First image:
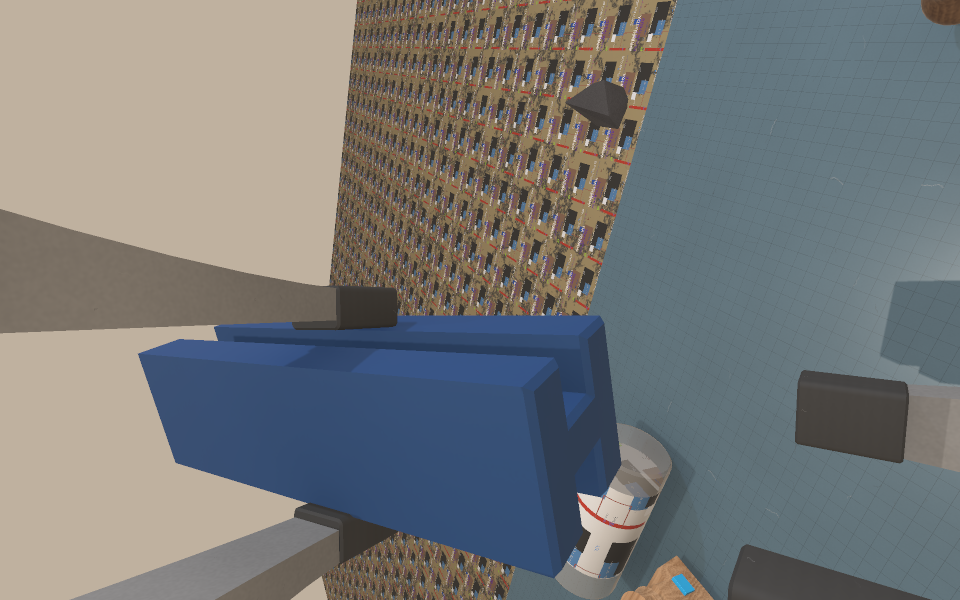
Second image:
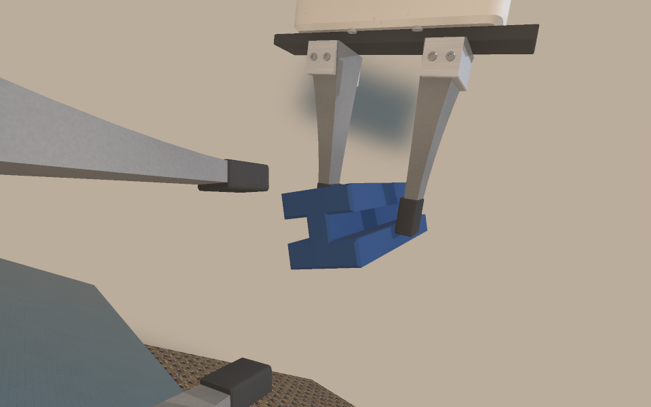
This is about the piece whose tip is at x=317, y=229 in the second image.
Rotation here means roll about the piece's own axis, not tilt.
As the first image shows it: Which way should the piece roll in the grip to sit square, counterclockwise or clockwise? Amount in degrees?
clockwise, 17°

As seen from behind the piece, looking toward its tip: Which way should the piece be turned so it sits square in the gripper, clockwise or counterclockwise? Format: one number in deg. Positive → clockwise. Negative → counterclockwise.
-17

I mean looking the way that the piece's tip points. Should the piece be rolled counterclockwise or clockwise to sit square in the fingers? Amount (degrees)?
counterclockwise, 17°
